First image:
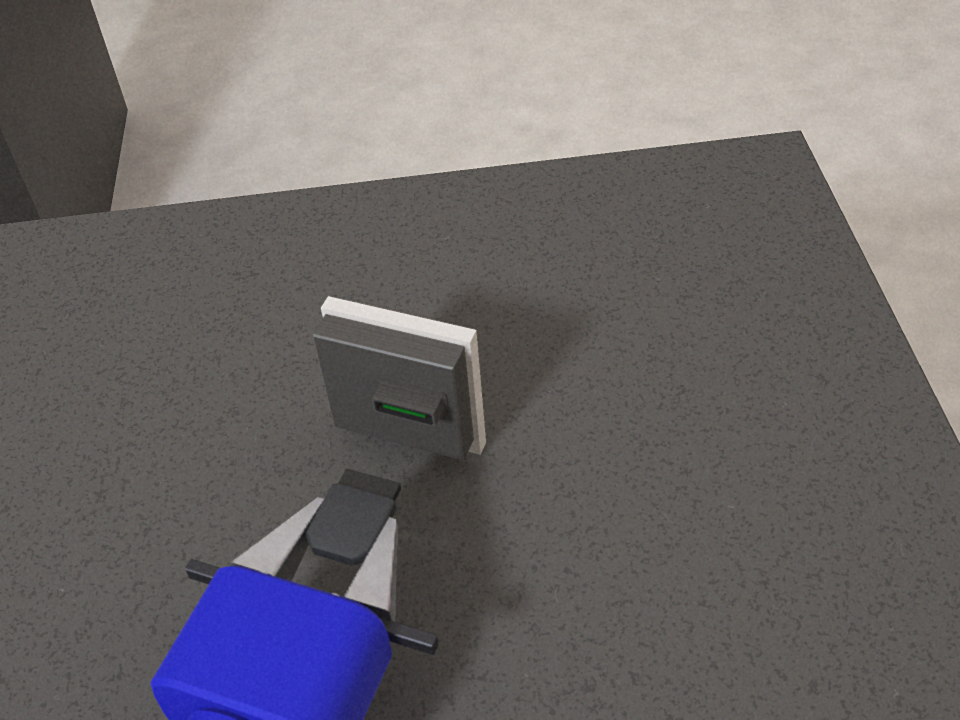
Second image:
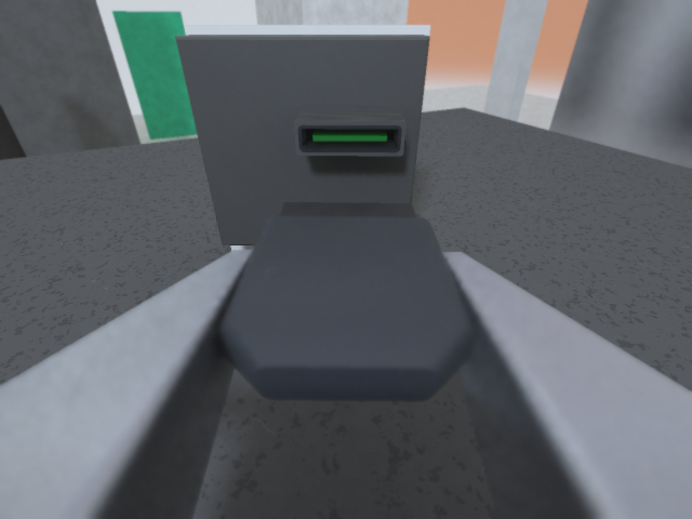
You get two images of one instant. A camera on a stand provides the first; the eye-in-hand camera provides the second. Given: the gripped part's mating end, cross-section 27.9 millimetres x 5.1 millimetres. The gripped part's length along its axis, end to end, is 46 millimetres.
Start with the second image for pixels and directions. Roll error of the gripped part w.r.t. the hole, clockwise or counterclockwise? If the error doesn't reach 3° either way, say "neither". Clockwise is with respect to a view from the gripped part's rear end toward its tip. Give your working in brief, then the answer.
Across its tip, its midline runs from (285, 212) to (410, 213)
Matched to the hole, that would run from (285, 212) to (410, 213)
So it's rolled about 0°
Answer: neither

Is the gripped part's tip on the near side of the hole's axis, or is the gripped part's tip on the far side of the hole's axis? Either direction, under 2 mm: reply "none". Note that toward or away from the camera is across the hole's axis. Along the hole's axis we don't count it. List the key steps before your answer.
The second image: tip at (348, 212), hole at (349, 139)
The first image: tip at (373, 478), hole at (403, 412)
Let g be the gap along the axis, d the offset away from the second image's camera, and s the offset to the right in the second image
s ≈ 0.1 mm
In the second image it looks 15.6 mm out along the axis: 0.26 g + 0.96 d = 15.6
In the first image it looks 34.0 mm out along the axis: 0.83 g + 0.52 d - 0.21 s = 34.0
Solving: g = 37.1 mm, d = 6.2 mm
Answer: far side

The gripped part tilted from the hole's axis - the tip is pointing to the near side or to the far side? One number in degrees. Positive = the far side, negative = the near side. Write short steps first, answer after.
Tip at (348, 212)
30 mm back along its center line: (347, 298)
If it were straight, that would be at (345, 300)
The difference has a component of 1.8 px to the near side
At about 5.03 px/mm, that's 1.8 / 5.03 = 0.4 mm
Its rear end leans asin(0.4 / 30) = 1° that way, so its tip points to the far side
Answer: 1

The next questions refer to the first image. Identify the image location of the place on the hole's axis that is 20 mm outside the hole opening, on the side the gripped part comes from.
(387, 443)

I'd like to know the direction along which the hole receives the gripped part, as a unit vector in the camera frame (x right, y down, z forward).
[0.36, -0.70, 0.62]

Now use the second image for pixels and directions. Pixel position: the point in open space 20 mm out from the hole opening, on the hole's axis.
(349, 160)

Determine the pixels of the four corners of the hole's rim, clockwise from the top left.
(301, 128), (398, 129), (396, 149), (302, 148)

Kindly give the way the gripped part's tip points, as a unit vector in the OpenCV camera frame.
[0.01, -0.55, 0.84]

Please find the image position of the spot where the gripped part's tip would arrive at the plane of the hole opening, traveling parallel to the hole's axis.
(349, 158)

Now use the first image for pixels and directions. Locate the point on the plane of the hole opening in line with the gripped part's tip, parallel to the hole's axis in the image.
(404, 420)

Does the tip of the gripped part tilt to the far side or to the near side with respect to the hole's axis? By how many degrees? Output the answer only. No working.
far side, 1°

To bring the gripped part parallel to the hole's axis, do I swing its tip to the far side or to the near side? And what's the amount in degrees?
near side, 1°
